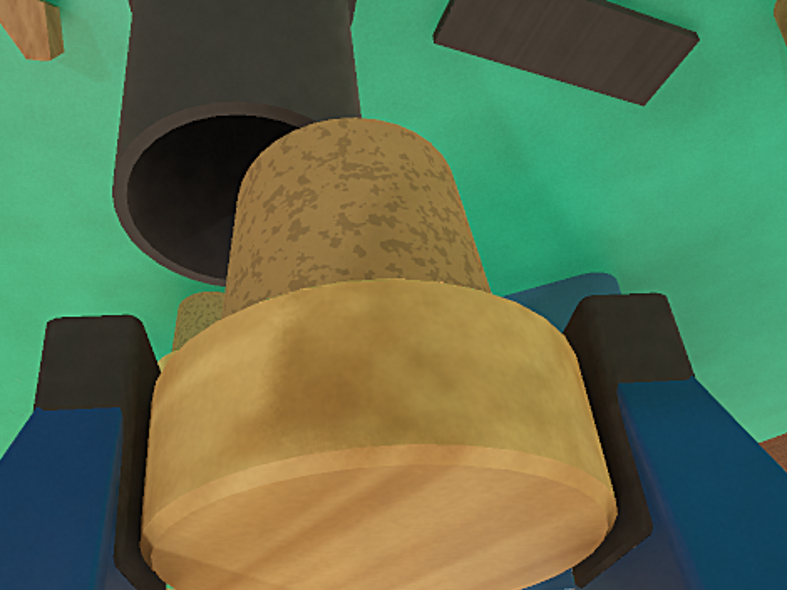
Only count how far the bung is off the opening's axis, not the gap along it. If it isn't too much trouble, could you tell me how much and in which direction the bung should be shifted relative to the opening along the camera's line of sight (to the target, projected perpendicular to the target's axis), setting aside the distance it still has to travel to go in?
7.6 mm away from the camera

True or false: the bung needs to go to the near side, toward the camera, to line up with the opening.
False

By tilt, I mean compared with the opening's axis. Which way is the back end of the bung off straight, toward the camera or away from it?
Toward the camera, by 2°.

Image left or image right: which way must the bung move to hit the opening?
Image left

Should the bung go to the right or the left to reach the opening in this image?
The left
